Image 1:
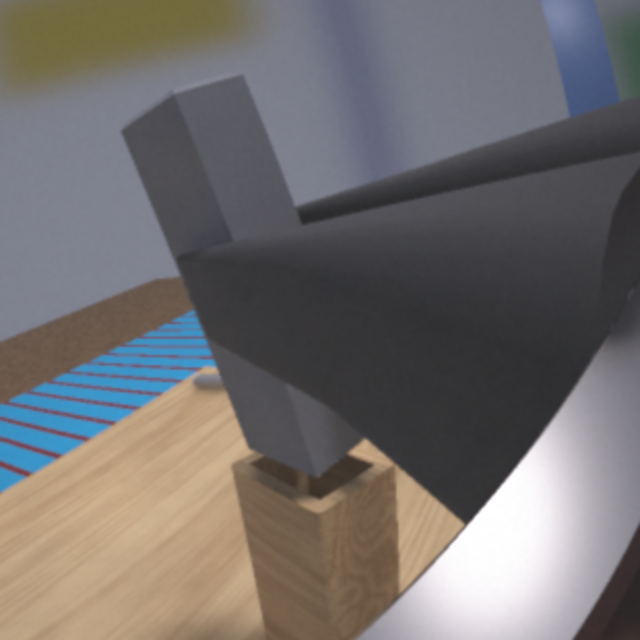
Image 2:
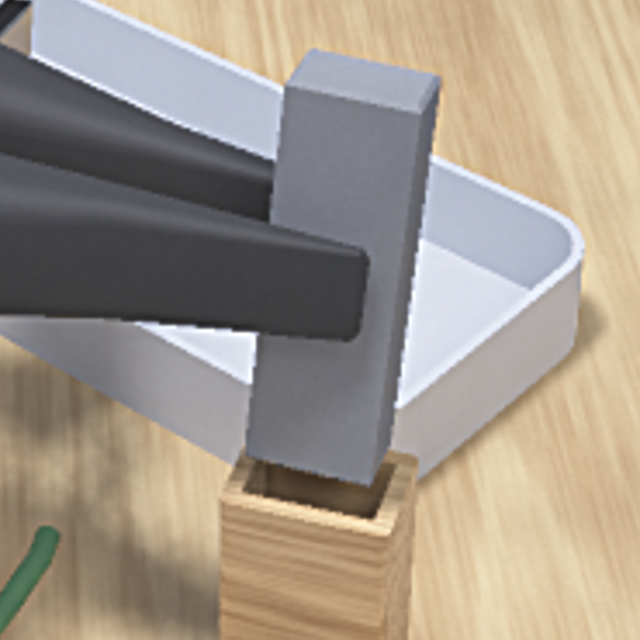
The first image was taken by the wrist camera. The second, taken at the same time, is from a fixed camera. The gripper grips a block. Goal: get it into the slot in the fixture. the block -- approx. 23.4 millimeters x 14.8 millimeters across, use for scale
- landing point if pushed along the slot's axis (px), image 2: (316, 475)

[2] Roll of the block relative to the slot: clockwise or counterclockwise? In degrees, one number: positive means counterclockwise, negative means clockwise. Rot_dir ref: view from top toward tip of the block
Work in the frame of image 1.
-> 0

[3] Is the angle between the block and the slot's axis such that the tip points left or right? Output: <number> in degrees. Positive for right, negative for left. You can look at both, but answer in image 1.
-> +8

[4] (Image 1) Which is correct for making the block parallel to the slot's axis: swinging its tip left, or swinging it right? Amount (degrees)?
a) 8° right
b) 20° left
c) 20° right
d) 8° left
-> d
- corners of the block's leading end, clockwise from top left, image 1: (255, 451), (297, 421), (362, 441), (318, 477)
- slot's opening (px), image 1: (309, 464)
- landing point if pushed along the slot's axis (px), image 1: (309, 467)
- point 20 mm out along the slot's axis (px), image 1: (296, 381)
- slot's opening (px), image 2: (319, 478)
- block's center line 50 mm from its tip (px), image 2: (347, 209)
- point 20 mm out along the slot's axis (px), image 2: (322, 392)

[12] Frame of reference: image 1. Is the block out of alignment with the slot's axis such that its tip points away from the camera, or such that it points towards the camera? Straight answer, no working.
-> away

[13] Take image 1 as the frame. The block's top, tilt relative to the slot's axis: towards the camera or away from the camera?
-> towards
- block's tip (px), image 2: (317, 453)
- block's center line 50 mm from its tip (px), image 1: (227, 224)
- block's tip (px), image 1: (306, 447)
